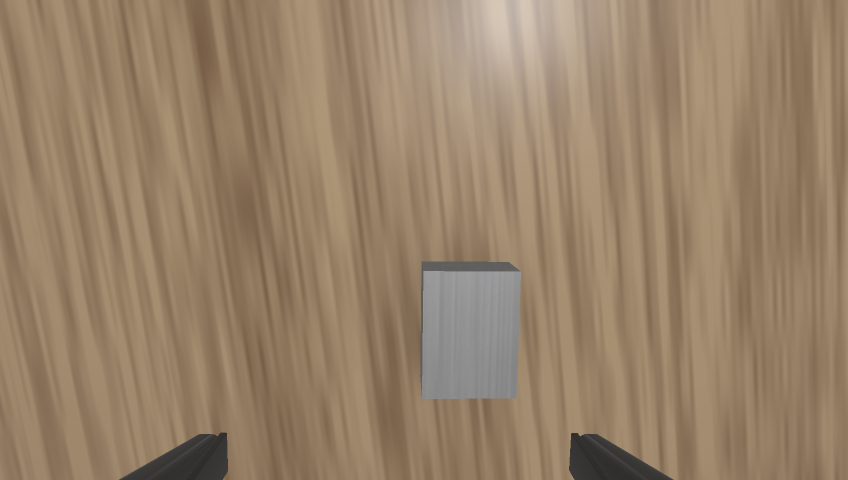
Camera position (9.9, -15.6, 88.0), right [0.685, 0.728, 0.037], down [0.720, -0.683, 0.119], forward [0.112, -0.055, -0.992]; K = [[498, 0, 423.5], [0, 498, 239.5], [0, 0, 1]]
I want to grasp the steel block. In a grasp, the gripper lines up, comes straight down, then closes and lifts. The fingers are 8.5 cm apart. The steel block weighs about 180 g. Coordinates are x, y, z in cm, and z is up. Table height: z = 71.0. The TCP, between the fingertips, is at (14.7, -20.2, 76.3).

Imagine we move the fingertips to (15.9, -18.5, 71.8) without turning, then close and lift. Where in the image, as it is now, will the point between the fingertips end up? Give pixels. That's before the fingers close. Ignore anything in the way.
(463, 369)

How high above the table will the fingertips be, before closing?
0.8 cm

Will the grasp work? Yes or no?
Yes

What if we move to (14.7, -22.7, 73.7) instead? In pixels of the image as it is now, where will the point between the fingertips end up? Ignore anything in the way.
(344, 457)
